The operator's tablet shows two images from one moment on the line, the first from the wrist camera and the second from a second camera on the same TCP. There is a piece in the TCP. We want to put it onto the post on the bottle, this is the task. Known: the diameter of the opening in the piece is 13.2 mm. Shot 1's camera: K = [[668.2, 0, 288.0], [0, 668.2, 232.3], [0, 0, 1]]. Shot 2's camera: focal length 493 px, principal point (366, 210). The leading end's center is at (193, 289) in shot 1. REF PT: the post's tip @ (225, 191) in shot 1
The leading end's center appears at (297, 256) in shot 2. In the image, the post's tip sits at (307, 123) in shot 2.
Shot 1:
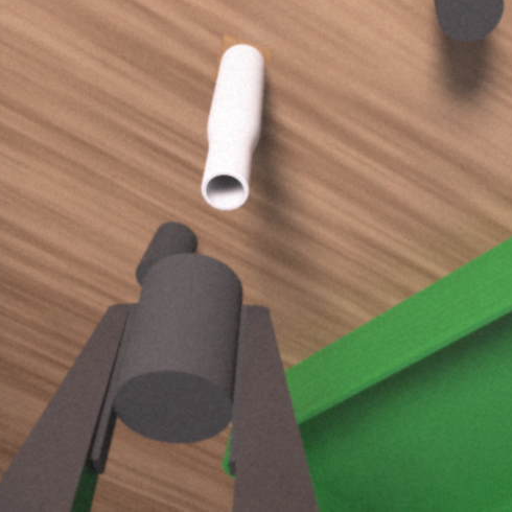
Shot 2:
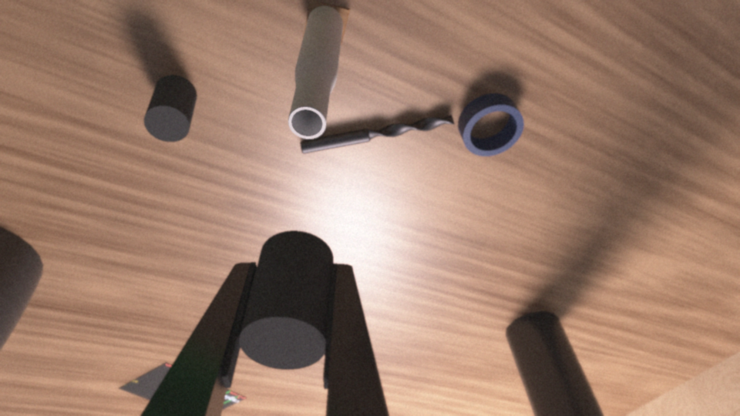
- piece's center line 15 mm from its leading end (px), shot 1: (182, 354)
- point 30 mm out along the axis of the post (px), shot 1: (213, 269)
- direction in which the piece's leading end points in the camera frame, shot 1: [0.00, -0.63, 0.78]
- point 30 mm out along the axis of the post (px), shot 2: (295, 185)
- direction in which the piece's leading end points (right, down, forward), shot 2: [0.00, -0.63, 0.78]
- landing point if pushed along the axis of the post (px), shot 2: (314, 147)
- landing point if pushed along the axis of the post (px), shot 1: (216, 159)

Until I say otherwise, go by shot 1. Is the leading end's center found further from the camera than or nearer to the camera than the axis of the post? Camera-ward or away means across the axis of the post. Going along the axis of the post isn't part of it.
nearer

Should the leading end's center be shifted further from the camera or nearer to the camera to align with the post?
further

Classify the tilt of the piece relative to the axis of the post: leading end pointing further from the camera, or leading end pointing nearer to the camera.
nearer

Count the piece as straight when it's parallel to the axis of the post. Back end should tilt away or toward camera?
toward
